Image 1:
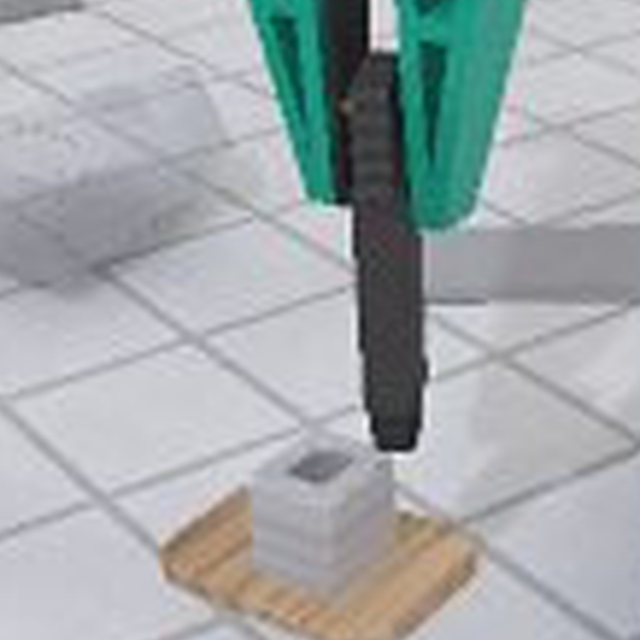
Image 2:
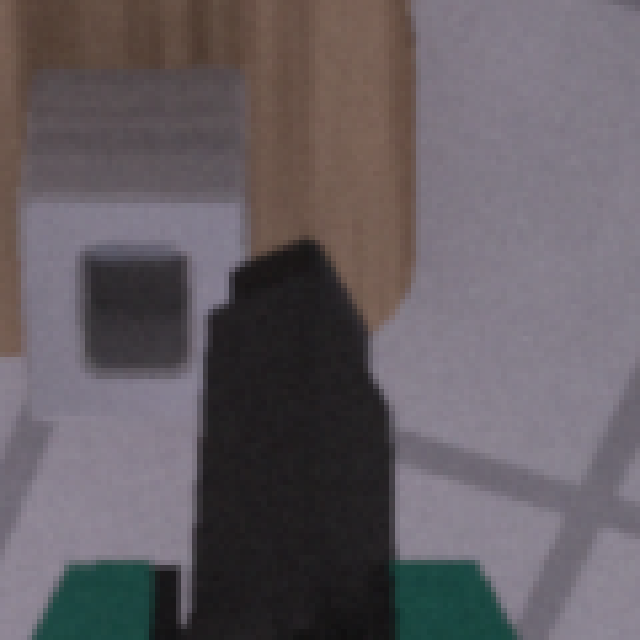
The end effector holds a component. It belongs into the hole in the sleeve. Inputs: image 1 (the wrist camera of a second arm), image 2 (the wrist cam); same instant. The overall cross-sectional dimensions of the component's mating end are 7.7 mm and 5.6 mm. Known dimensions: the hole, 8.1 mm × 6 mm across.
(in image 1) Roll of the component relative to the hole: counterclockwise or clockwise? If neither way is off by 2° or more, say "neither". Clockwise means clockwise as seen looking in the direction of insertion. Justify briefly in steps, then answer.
Across its leading end, its midline runs from (376, 435) to (420, 437)
Matched to the hole, that would run from (379, 431) to (417, 442)
So it's rolled about 25° counterclockwise
Answer: Counterclockwise

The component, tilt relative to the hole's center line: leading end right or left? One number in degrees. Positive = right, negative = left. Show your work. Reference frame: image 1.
Leading end at (398, 436)
30 mm back along its center line: (386, 212)
If it were straight, that would be at (392, 213)
The difference has a component of 5.9 px left
At about 8.57 px/mm, that's 5.9 / 8.57 = 0.7 mm
Its back end leans asin(0.7 / 30) = 1° that way, so its leading end points right
Answer: 1

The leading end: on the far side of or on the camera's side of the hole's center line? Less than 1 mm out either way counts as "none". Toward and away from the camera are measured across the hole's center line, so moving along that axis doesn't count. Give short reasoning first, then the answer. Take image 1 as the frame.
Image 1: leading end at (398, 436), hole at (321, 463)
Image 2: leading end at (300, 302), hole at (135, 311)
Let g be the gap along the axis, d the offset away from image 1's camera, and s the offset to the right in image 1
s ≈ 9.7 mm
In image 1 it looks 2.9 mm out along the axis: 0.86 g + 0.51 d - 0.01 s = 2.9
In image 2 it looks -0.9 mm out along the axis: 0.55 g - 0.64 d - 0.53 s = -0.9
Solving: g = 4.9 mm, d = -2.4 mm
Answer: Camera's side

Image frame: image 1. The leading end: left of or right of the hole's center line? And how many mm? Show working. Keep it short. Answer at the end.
Leading end at (398, 436), hole at (321, 463)
Gap along the axis ≈ 5.0 mm
Pushed straight in, it lands at (399, 470)
Its miss has a component of 77.7 px right
Scale that way ≈ 7.98 px/mm
Offset = 77.7 / 7.98 = 9.7 mm
Answer: 9.7 mm right

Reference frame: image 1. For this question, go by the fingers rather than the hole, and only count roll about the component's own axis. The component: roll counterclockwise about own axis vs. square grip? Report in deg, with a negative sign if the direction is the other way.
25
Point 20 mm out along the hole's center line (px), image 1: (314, 321)
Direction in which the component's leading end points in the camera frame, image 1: [0.08, 0.89, 0.44]
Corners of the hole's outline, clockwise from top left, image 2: (80, 250), (186, 249), (190, 372), (85, 372)
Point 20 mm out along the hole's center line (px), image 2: (125, 532)
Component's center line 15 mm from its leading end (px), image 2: (297, 469)
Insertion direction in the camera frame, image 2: [0.03, -0.33, 0.94]
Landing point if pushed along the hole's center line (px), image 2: (298, 252)
